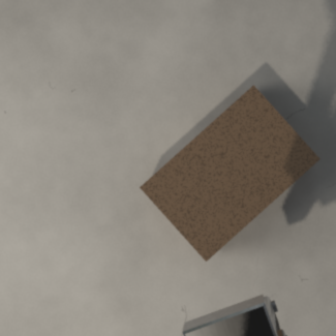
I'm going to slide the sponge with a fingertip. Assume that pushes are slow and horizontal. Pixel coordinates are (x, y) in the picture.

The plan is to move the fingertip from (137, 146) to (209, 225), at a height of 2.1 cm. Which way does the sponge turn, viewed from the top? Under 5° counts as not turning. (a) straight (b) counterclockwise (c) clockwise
b
